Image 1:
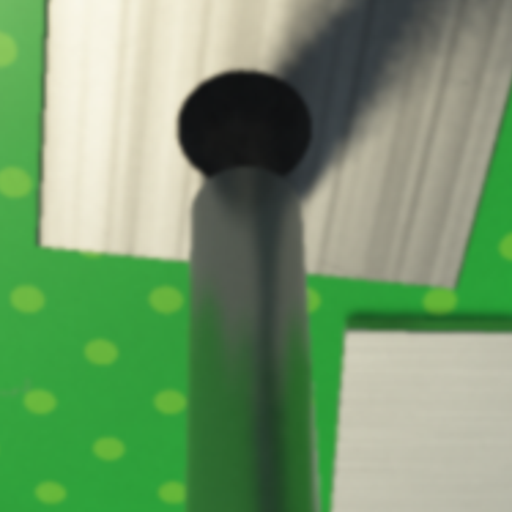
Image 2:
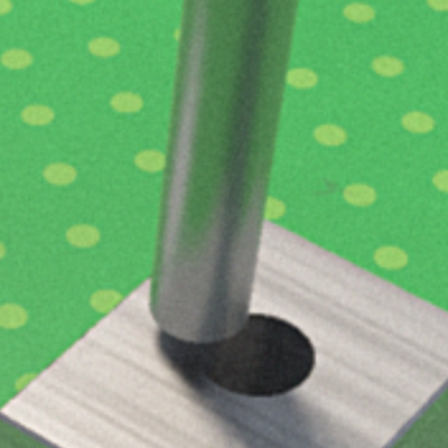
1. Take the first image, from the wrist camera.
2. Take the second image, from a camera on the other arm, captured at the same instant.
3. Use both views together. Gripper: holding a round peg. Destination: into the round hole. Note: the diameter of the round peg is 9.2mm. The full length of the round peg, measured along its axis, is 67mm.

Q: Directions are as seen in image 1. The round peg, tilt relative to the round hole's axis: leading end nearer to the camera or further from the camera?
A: further
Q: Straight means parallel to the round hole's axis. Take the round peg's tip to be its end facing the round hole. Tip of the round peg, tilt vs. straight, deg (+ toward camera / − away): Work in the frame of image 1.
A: -2°
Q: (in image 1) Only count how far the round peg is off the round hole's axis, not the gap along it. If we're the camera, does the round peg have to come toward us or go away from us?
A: toward us
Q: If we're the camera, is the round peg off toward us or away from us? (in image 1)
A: away from us
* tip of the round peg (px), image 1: (246, 215)
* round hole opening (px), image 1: (244, 130)
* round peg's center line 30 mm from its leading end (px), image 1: (251, 464)
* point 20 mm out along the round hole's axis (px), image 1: (246, 289)
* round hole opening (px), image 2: (255, 354)
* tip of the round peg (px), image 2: (198, 306)
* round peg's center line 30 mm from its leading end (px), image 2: (234, 43)
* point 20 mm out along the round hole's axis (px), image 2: (274, 185)
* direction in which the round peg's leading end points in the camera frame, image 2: [-0.05, 0.66, 0.75]
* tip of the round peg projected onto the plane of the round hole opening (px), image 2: (196, 330)
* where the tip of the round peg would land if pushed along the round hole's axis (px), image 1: (246, 193)
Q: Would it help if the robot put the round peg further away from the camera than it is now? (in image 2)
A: No
